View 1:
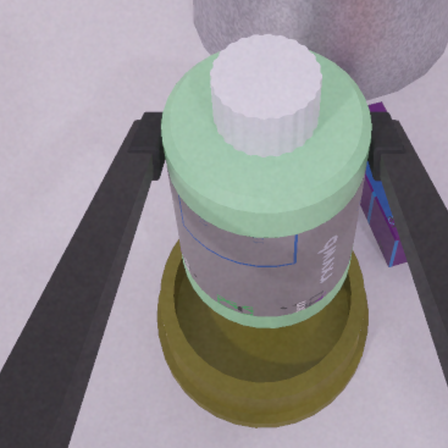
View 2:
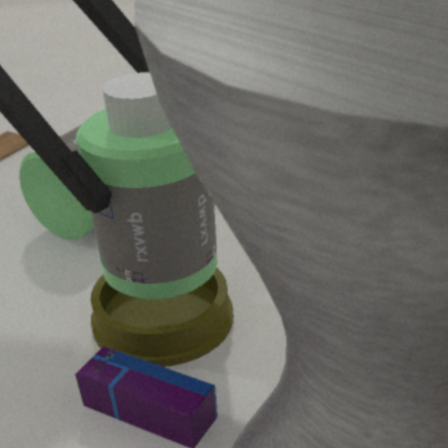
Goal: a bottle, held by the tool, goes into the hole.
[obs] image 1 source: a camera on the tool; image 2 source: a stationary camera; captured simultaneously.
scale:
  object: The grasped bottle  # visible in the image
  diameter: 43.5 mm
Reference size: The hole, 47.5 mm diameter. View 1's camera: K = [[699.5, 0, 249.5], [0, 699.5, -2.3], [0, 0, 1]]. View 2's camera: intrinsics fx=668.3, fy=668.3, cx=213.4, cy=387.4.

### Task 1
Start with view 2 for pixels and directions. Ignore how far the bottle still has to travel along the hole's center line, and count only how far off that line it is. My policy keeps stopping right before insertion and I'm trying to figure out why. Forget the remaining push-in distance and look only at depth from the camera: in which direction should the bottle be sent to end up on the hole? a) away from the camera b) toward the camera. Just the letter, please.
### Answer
a

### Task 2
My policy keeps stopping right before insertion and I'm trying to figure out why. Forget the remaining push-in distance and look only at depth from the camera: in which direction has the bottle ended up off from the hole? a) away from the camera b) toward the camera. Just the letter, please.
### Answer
b

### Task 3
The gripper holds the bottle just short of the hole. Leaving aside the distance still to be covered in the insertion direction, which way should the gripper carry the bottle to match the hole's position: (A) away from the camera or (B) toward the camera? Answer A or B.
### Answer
A

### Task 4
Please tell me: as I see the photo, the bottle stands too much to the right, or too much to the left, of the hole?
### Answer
Too much to the right

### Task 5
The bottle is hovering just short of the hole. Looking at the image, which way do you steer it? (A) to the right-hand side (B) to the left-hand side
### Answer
B

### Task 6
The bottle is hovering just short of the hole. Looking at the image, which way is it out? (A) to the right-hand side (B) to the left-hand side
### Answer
A
